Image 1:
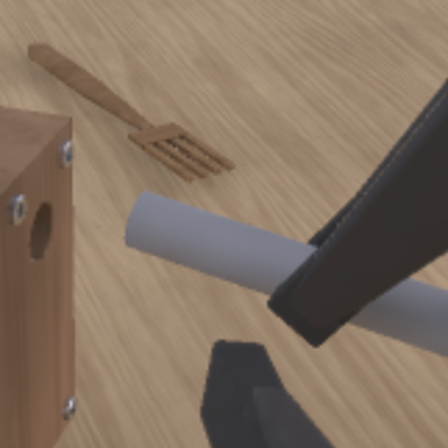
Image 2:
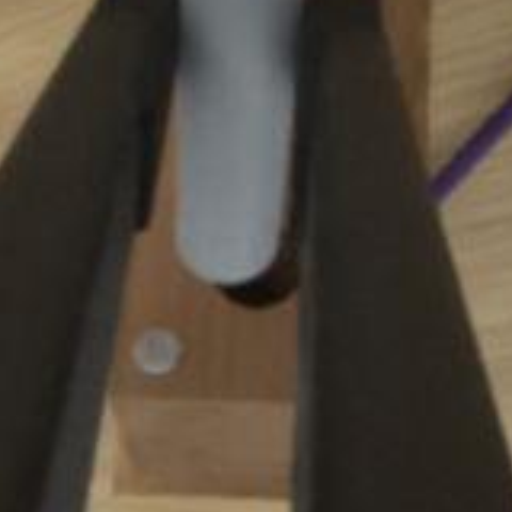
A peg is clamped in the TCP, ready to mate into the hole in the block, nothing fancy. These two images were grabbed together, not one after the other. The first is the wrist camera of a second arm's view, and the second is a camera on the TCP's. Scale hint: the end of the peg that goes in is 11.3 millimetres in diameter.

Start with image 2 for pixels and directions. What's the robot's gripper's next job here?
Swing the peg's rear end 5 degrees left and 6 degrees to the near side, pivoting on its tip. Move the peg 0.003 m right and 0.005 m to the far side. Then guide it straight in.
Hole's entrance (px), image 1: (42, 232)
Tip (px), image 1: (136, 219)
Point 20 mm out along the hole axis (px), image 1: (136, 250)
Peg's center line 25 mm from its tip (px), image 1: (258, 260)
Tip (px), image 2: (227, 238)
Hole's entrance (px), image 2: (258, 262)
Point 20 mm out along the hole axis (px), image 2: (251, 191)
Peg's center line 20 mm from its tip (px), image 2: (233, 138)
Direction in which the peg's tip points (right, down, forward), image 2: [-0.11, 0.60, 0.79]
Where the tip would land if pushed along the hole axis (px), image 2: (235, 303)
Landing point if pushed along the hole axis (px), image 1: (46, 202)
